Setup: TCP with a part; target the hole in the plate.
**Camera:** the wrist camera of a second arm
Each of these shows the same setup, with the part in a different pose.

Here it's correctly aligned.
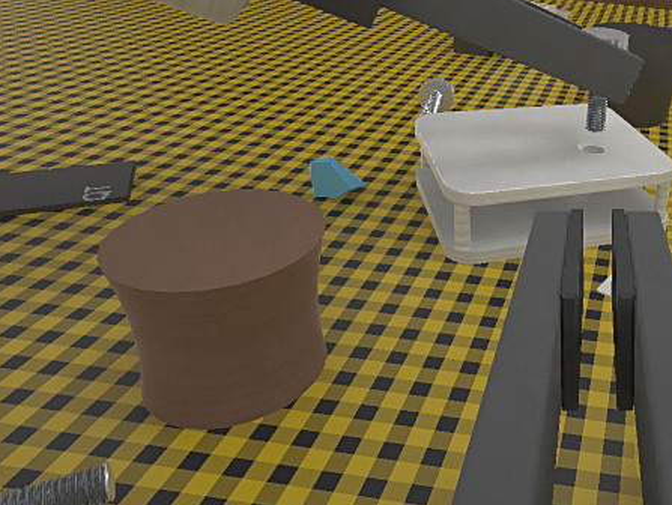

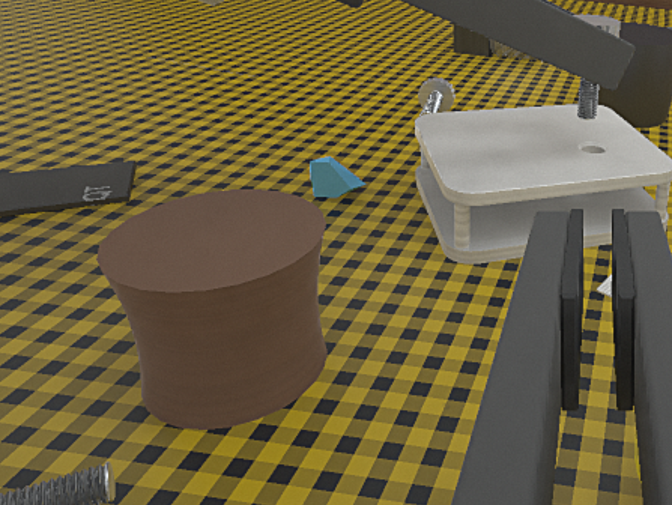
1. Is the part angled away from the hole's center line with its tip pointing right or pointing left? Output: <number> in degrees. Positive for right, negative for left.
0
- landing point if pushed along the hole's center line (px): (584, 144)
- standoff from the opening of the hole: 11.8 mm

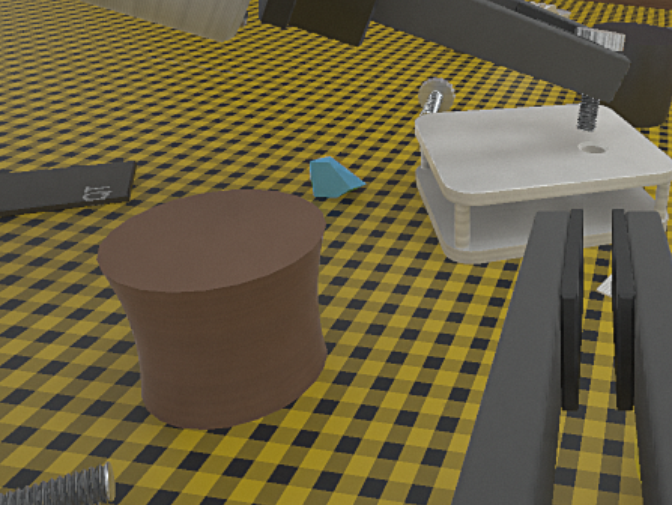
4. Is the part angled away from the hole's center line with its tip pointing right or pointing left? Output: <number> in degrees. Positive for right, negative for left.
-4
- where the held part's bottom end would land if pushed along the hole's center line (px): (584, 147)
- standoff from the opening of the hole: 7.7 mm

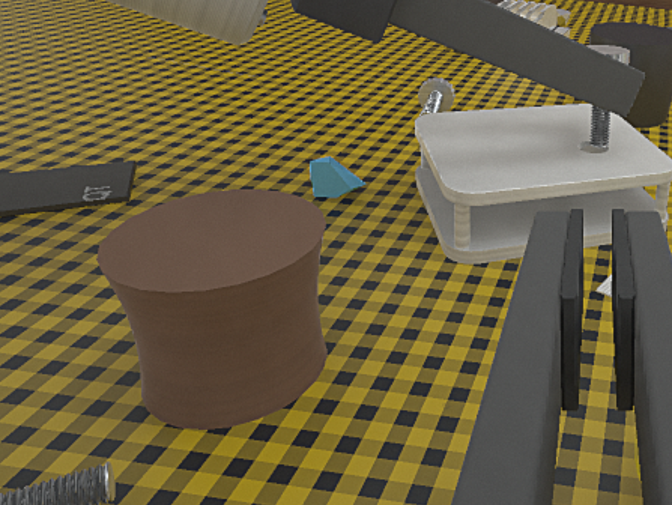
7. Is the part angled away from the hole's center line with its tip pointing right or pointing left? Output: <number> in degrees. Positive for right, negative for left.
2
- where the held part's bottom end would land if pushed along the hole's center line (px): (599, 145)
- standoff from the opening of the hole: 0.4 mm

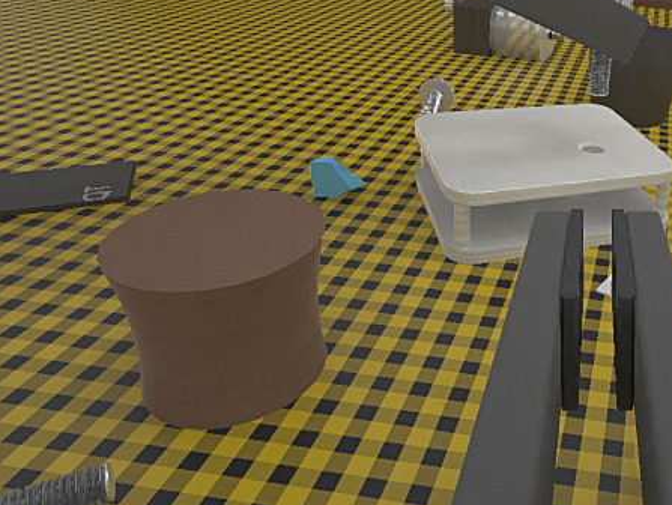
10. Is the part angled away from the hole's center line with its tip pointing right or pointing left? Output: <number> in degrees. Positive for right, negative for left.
0
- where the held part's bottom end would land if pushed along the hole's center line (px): (593, 146)
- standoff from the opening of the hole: 22.5 mm

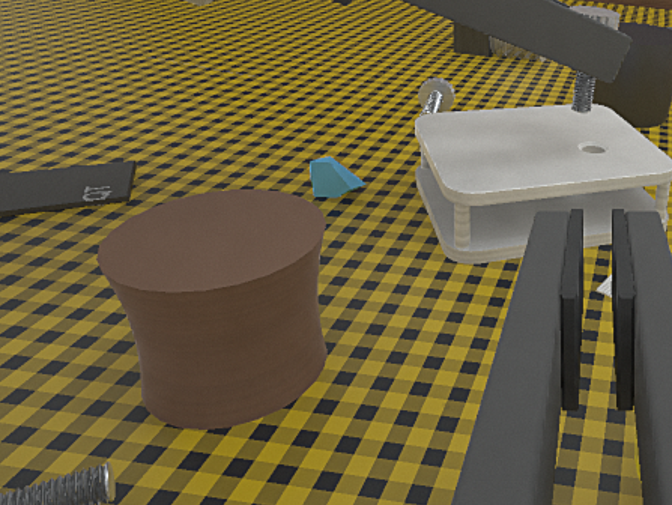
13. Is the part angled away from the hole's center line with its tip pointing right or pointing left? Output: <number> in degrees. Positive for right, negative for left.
-3
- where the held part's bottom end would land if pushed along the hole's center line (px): (578, 147)
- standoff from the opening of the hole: 15.6 mm

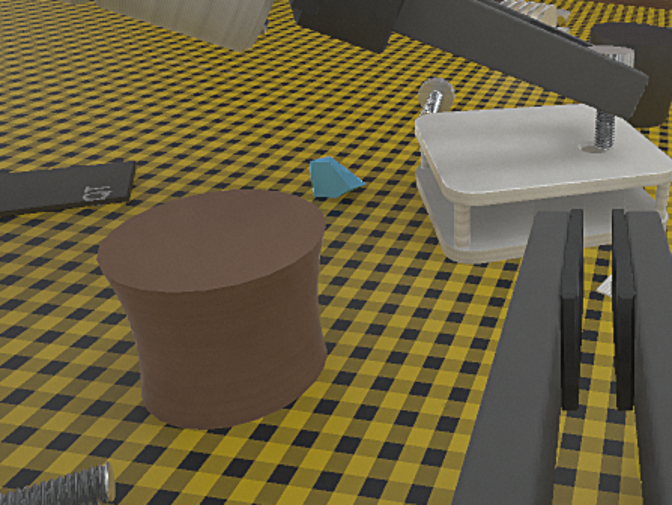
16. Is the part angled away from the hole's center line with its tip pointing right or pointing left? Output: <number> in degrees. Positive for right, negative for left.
2
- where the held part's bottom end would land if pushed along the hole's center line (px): (603, 149)
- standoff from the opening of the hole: 1.2 mm
